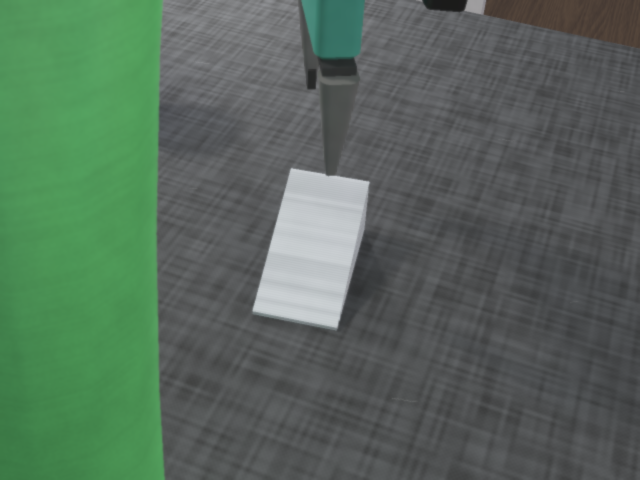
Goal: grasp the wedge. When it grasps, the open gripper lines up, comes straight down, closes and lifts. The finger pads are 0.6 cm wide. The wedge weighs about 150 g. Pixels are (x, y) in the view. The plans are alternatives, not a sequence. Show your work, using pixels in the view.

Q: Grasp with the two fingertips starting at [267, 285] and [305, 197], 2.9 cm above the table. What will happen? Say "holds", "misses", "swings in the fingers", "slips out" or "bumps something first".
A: Way in: a finger hits the wedge at [306, 175].
Answer: bumps something first

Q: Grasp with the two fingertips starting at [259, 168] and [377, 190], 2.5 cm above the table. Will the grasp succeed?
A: Way in: clear.
Between the pads: nothing. They close 1.7 cm to the side of it.
Answer: No
